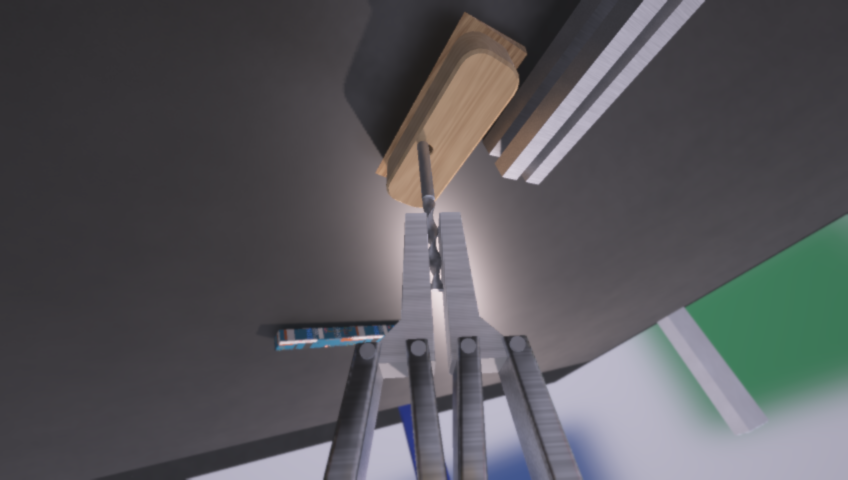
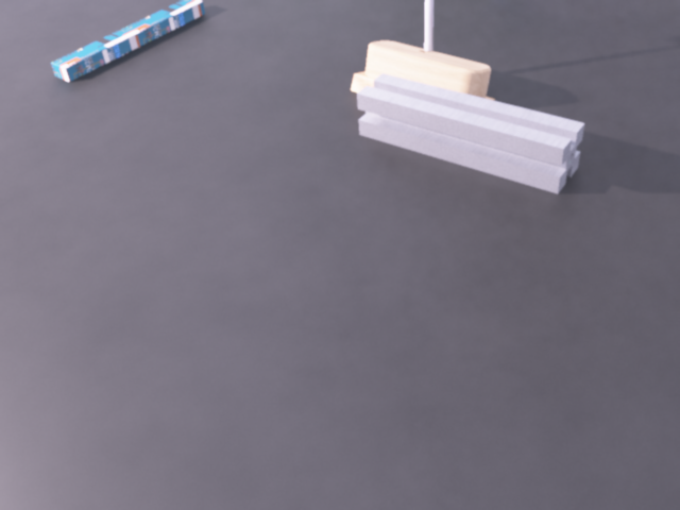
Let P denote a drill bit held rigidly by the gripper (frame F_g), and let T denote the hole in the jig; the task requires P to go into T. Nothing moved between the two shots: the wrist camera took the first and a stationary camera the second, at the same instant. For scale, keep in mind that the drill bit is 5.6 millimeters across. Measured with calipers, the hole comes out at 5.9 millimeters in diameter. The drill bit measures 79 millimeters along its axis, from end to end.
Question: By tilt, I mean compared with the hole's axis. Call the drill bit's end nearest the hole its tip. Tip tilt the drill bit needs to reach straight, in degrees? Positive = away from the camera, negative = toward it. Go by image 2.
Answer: -2°
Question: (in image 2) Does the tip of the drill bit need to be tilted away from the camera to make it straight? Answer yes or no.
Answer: no
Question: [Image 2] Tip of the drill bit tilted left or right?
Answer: Right
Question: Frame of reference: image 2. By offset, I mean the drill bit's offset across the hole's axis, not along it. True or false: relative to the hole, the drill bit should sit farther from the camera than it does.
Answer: False
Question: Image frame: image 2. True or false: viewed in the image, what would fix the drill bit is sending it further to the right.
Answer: False
